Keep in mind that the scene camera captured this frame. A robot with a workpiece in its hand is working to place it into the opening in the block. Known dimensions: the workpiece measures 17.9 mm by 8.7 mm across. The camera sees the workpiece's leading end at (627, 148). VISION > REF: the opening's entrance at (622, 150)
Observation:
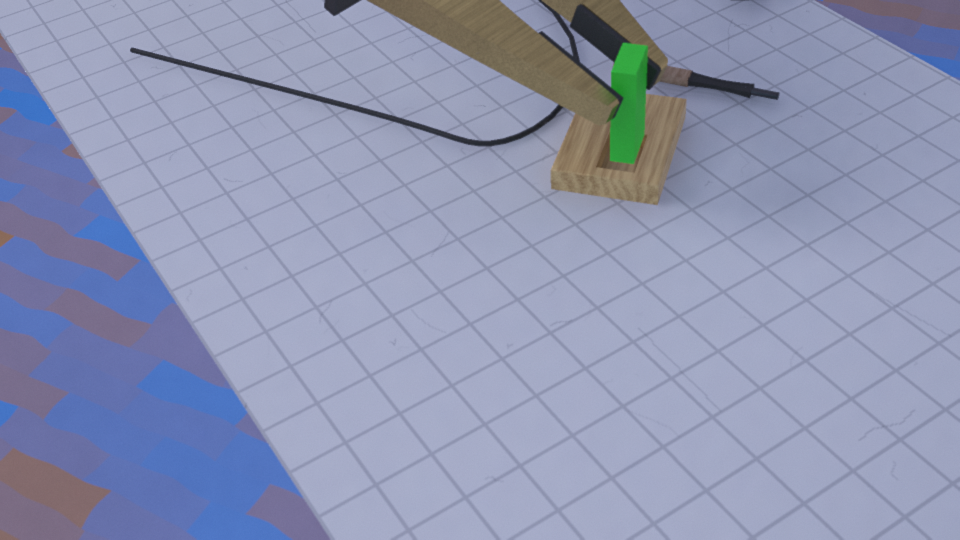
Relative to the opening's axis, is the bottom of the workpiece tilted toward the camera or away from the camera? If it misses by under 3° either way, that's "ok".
ok
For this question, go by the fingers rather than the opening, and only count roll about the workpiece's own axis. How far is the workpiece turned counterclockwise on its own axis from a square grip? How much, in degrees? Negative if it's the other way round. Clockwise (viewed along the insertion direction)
24
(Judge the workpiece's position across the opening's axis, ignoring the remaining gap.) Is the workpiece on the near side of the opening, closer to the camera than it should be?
Yes
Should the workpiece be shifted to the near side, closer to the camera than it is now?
No
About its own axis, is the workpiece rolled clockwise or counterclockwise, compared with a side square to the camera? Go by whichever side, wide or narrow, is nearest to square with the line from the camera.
Clockwise
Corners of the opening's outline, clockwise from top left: (610, 129), (647, 134), (634, 172), (595, 167)
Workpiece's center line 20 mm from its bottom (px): (628, 102)
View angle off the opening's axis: 52°
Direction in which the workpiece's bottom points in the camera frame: [0.07, 0.72, 0.69]
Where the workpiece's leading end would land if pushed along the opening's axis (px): (626, 185)
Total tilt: 0°
